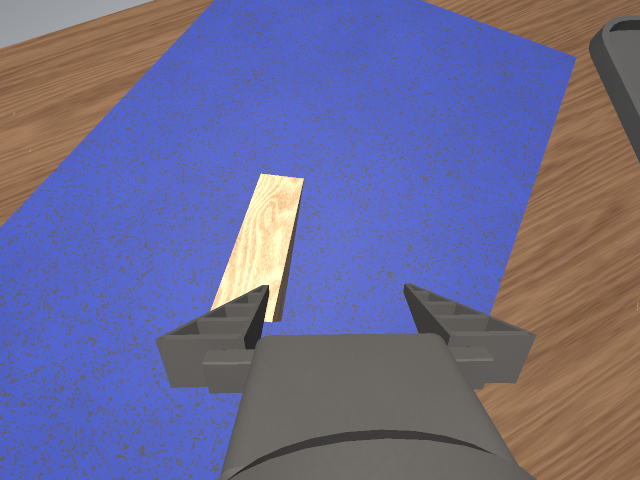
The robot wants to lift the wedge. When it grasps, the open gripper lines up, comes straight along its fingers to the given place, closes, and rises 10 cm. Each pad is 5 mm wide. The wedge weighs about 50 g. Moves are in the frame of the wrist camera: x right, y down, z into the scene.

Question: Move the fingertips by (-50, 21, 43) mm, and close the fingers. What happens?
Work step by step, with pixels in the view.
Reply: Open fingertips: (207, 308) and (310, 307)
Their height above the table: 8 mm
Way in: clear.
The fingers overlap it by 16 mm from their tips.
Width at the pads: 35 mm
Once gripped, the pads press on it head-on.
Weight: about 50 g
Center of mass: (263, 259)
The pads can hold that.
Answer: It's held firmly, and lifts cleanly.

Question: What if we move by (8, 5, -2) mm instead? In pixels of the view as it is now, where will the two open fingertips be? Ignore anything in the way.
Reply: (284, 299) and (421, 297)

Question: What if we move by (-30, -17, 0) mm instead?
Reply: (210, 256) and (345, 255)
